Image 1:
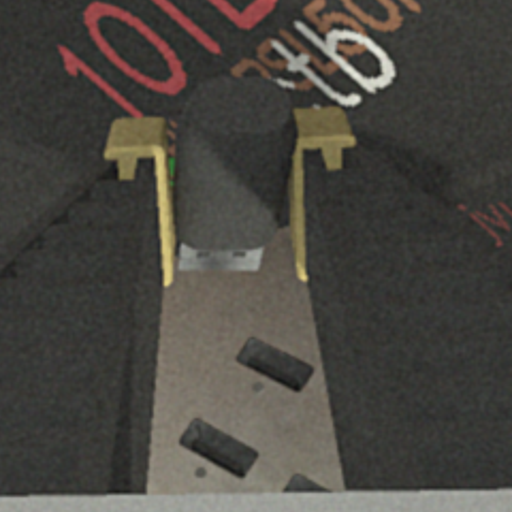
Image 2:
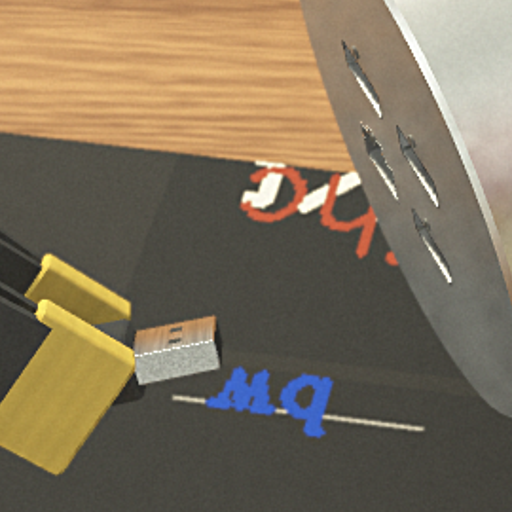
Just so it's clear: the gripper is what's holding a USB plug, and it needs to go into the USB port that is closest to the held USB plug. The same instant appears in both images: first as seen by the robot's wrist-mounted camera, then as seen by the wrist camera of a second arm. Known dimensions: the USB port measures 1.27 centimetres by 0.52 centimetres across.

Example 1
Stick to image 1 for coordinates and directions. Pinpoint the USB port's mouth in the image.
(274, 364)

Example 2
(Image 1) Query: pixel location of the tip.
(218, 257)

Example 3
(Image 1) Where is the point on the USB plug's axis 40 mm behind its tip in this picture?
(239, 116)

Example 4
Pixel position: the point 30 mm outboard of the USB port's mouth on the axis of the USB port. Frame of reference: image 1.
(256, 270)

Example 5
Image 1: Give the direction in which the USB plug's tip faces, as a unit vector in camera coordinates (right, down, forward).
[0.05, 0.48, 0.88]

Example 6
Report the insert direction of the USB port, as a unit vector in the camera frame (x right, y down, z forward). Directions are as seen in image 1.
[0.23, 0.60, 0.77]

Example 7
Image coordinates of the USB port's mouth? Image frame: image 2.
(432, 246)

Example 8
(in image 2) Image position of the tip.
(218, 341)

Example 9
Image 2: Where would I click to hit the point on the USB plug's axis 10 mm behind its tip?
(150, 355)

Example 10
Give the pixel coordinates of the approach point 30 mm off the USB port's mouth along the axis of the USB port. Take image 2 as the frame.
(254, 322)

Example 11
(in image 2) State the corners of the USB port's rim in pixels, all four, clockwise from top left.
(412, 208), (447, 264), (451, 285), (416, 229)

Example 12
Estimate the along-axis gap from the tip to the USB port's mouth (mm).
36.2 mm

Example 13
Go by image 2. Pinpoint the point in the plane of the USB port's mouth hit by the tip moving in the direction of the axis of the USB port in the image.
(439, 247)

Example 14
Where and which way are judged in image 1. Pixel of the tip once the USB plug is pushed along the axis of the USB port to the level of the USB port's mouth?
(245, 371)

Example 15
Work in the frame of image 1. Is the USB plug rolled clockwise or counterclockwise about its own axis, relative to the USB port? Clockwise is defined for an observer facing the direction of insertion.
Counterclockwise

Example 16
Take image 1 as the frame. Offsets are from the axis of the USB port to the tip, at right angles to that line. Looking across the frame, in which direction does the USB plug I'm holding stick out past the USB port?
To the left.

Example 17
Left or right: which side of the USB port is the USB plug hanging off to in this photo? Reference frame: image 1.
left

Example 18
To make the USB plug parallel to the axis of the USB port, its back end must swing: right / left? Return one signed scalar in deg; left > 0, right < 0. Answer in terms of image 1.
10

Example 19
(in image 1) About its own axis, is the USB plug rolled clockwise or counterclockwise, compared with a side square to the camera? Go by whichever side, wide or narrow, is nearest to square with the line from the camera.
Counterclockwise

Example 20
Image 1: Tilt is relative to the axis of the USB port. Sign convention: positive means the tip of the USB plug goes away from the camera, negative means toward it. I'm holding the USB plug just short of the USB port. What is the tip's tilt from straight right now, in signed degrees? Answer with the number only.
10

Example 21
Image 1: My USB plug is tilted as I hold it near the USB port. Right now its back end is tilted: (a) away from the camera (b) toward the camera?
b

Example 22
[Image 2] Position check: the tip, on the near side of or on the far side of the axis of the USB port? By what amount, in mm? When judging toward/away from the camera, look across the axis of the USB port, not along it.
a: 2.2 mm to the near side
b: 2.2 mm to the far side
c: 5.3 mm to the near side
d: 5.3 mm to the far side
c

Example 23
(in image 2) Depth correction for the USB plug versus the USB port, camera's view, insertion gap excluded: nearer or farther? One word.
farther
